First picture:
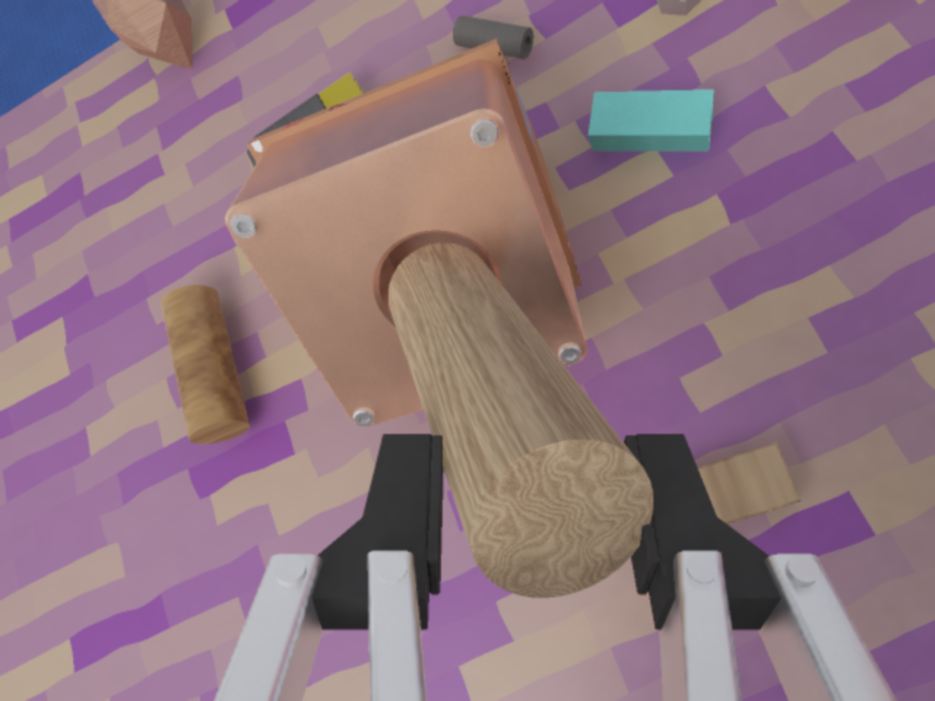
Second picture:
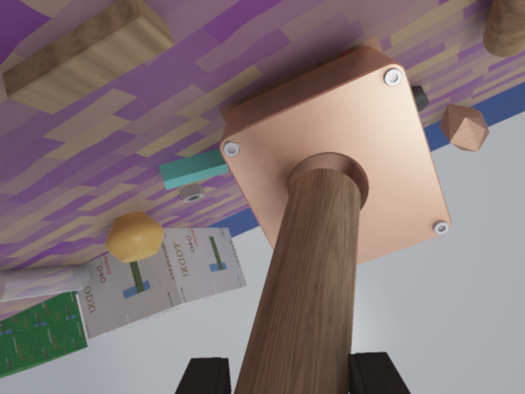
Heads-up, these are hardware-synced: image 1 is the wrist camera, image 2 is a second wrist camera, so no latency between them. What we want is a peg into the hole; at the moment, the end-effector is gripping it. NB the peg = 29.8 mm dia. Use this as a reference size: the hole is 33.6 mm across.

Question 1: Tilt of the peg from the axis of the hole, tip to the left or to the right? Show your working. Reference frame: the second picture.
Tip at [324, 197]
50 mm back along its center line: [309, 288]
If it were straight, that would be at [343, 268]
The difference has a component of 38.8 px to the left
At about 3.08 px/mm, that's 38.8 / 3.08 = 12.6 mm
Its tail end leans asin(12.6 / 50) = 15° that way, so its tip points to the right
So: Right

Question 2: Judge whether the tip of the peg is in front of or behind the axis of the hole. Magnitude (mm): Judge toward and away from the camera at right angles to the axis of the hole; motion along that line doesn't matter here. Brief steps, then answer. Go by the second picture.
The second picture: tip at [324, 197], hole at [326, 191]
The first picture: tip at [441, 294], hole at [437, 288]
Let g be the gap along the axis, d the offset away from the second picture's camera, and s the offset to the right in the second picture
s ≈ -1.4 mm
In the second picture it looks 2.2 mm out along the axis: 0.45 g + 0.89 d + 0.01 s = 2.2
In the first picture it looks 1.7 mm out along the axis: 0.52 g - 0.81 d + 0.27 s = 1.7
Solving: g = 4.4 mm, d = 0.3 mm
So: 0.3 mm behind

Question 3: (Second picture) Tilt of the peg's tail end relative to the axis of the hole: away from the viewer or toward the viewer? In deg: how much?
8° away
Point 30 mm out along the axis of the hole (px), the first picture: [433, 350]
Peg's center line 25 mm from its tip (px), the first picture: [460, 329]
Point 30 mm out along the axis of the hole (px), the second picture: [336, 227]
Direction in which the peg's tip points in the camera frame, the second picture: [0.22, -0.61, 0.76]
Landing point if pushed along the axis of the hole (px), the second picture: [323, 192]
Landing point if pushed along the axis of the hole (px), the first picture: [442, 286]
